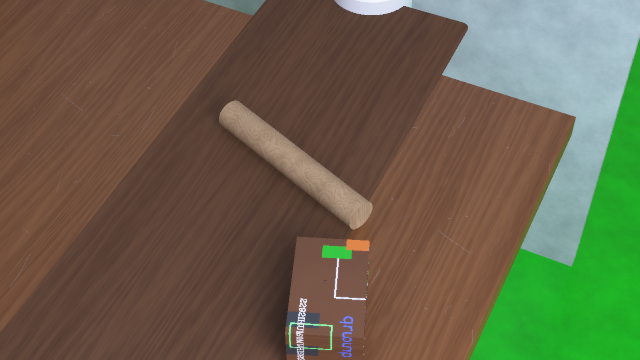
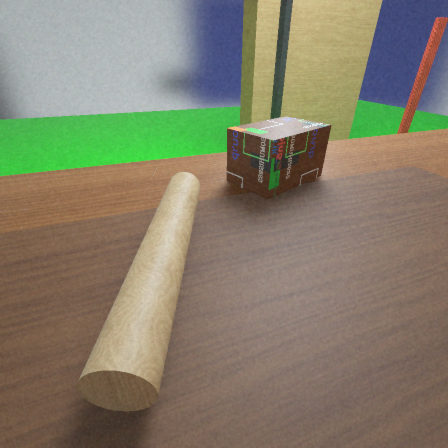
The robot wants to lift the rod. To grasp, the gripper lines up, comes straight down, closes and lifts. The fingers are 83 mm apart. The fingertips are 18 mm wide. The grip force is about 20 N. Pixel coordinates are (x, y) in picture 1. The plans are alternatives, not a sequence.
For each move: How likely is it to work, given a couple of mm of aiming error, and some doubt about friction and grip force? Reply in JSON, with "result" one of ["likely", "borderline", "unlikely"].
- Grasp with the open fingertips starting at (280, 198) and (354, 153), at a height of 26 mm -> {"result": "unlikely"}
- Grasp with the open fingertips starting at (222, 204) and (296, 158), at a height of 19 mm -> {"result": "unlikely"}
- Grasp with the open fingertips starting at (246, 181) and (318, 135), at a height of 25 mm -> {"result": "unlikely"}
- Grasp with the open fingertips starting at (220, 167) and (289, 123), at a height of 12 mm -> {"result": "likely"}
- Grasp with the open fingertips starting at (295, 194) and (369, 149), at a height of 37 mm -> {"result": "unlikely"}
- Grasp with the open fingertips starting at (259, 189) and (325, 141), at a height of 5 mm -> {"result": "likely"}
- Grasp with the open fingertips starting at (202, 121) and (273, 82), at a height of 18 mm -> {"result": "borderline"}
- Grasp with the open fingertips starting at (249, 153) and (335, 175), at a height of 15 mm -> {"result": "unlikely"}
